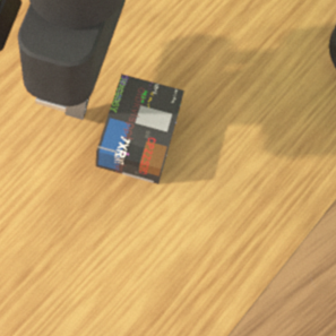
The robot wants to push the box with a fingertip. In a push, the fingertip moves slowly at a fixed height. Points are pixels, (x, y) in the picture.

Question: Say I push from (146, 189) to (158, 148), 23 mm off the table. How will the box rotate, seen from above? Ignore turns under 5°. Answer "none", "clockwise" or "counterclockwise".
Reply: counterclockwise
